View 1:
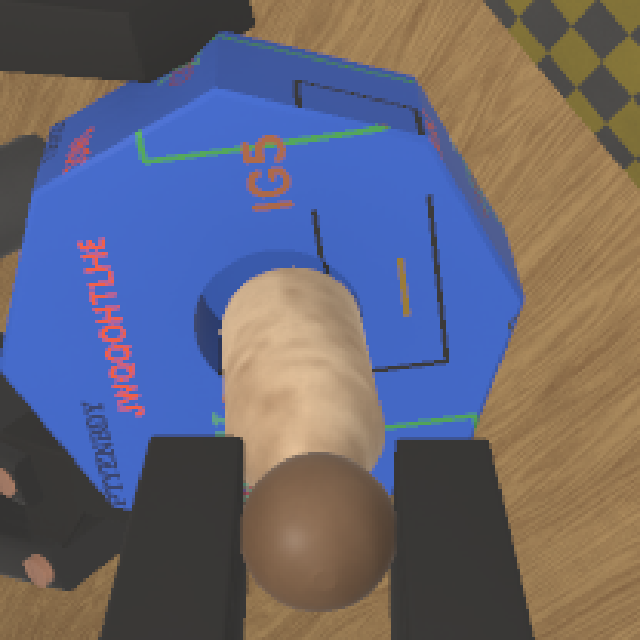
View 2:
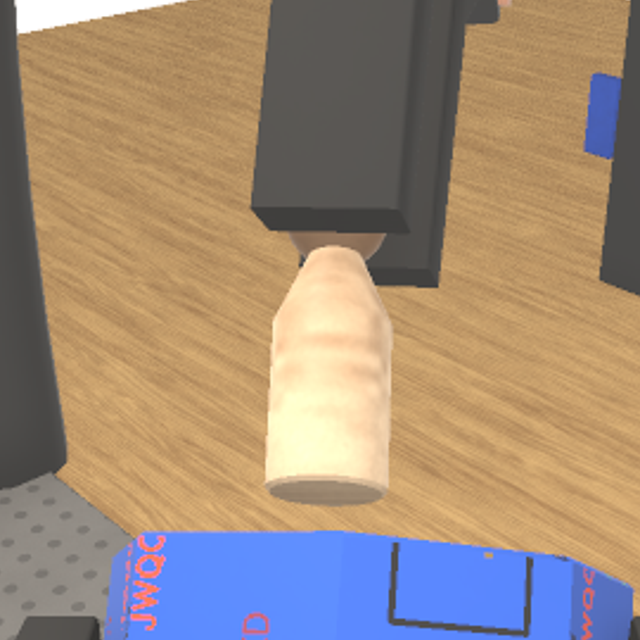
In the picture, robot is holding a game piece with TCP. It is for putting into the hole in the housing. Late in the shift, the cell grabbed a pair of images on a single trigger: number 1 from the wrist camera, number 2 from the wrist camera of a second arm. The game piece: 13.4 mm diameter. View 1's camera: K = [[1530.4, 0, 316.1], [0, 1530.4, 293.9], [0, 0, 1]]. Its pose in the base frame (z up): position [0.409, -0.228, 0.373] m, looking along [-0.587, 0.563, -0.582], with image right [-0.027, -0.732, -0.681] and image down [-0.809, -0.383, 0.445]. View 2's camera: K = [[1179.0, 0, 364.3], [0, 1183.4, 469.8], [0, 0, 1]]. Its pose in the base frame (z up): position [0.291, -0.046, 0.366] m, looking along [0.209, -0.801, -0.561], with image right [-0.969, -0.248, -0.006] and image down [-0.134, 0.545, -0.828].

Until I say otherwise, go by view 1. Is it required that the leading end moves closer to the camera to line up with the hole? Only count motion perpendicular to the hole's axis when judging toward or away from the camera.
no
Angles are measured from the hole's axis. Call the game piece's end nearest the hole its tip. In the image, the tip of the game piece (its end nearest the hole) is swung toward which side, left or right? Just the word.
left
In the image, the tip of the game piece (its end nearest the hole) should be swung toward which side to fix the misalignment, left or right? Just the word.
right
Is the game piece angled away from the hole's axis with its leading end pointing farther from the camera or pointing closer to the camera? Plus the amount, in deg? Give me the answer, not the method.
farther, 3°
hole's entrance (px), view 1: (278, 324)
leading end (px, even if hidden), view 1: (291, 328)
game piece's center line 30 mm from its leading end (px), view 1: (315, 511)
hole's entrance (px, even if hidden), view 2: (359, 569)
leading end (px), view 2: (326, 493)
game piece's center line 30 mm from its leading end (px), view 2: (336, 238)
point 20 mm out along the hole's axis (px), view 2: (372, 385)
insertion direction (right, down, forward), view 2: [-0.07, 0.98, -0.19]
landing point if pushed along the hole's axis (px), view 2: (320, 569)
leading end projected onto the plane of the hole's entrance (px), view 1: (289, 285)
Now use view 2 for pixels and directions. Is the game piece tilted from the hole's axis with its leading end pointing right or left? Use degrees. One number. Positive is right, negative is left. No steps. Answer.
+2
